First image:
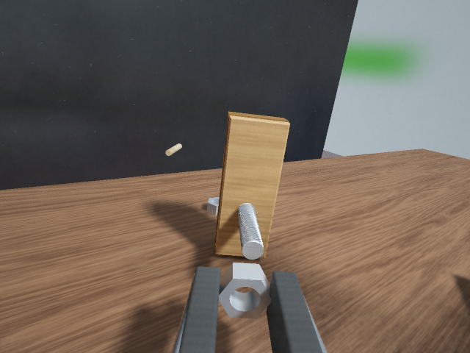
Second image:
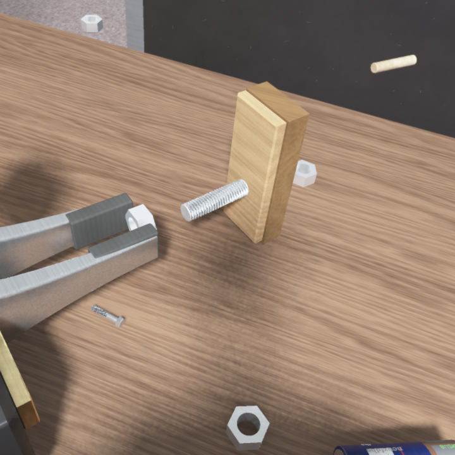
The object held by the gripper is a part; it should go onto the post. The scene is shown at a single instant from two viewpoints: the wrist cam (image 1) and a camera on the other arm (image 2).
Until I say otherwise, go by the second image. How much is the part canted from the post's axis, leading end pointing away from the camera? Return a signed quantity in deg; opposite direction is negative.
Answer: -0.6
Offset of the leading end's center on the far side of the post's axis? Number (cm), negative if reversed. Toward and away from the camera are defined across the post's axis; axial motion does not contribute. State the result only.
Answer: 0.33
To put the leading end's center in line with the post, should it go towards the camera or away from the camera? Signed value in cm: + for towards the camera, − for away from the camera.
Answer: 0.33
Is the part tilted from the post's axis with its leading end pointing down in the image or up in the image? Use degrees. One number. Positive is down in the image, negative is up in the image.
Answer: 1.8
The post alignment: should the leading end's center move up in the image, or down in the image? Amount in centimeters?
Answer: down, 0.39 cm
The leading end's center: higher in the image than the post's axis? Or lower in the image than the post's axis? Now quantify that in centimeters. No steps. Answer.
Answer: higher, 0.39 cm
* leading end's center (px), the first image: (244, 281)
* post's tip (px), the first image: (252, 250)
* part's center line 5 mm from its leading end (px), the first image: (244, 291)
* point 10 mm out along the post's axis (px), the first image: (255, 266)
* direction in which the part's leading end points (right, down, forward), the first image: [-0.01, -0.32, 0.95]
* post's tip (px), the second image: (185, 213)
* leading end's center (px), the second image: (148, 220)
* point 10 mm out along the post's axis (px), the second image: (168, 220)
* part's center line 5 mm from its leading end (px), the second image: (139, 224)
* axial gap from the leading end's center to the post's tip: 1.89 cm
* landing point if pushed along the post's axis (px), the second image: (179, 207)
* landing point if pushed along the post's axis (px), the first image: (241, 249)
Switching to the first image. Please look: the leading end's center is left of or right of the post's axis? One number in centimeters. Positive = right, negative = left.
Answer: -0.50
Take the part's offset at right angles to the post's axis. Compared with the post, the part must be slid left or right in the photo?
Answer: Right
